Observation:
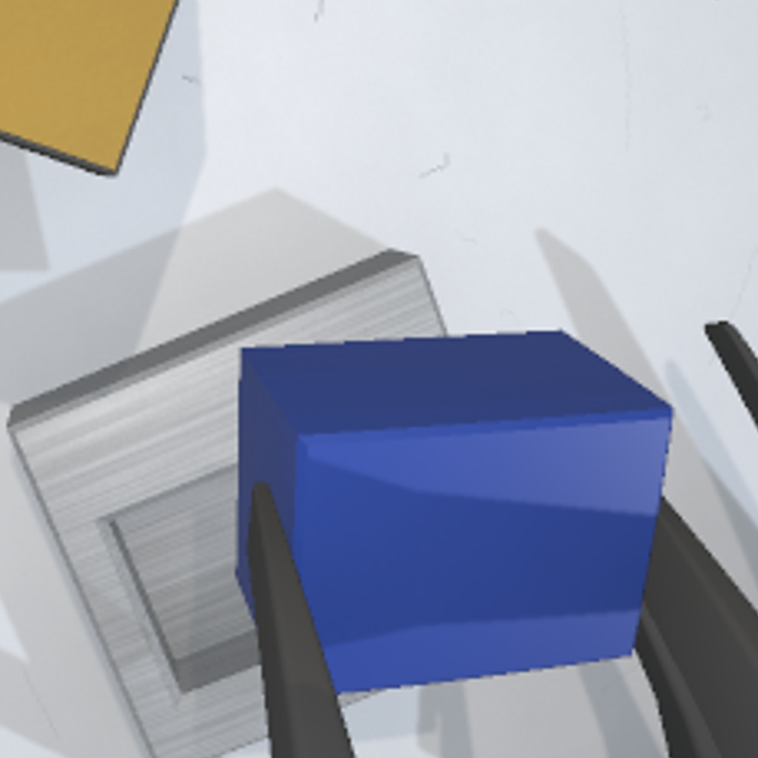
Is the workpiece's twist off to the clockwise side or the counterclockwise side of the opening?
clockwise
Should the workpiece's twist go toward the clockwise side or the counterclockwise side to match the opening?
counterclockwise
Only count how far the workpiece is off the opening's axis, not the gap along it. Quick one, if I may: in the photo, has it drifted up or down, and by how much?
Up, 32 mm
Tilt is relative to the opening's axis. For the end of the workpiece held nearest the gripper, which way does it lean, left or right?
right
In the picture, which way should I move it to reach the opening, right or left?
left
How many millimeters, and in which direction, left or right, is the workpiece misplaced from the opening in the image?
9 mm, right
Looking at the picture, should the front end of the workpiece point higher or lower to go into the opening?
lower
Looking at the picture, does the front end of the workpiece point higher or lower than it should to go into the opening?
higher
